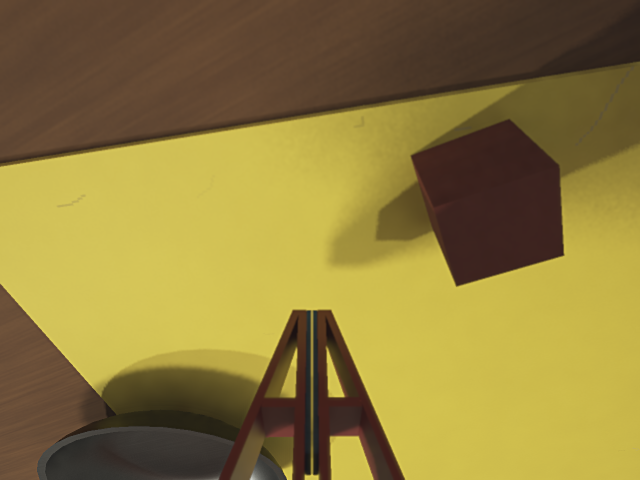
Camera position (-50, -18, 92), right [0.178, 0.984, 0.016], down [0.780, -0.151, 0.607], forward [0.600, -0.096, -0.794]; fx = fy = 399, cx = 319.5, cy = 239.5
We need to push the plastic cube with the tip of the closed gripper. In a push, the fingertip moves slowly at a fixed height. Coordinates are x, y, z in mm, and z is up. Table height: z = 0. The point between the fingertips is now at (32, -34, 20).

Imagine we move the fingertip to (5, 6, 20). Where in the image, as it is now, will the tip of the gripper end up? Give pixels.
(465, 218)

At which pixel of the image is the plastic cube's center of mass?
(482, 202)

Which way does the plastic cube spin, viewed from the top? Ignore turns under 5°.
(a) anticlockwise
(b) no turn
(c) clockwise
c

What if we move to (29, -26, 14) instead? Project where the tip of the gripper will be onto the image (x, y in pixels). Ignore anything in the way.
(338, 294)

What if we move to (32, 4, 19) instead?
(452, 301)

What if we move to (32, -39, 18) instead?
(291, 320)

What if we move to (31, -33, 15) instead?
(312, 303)
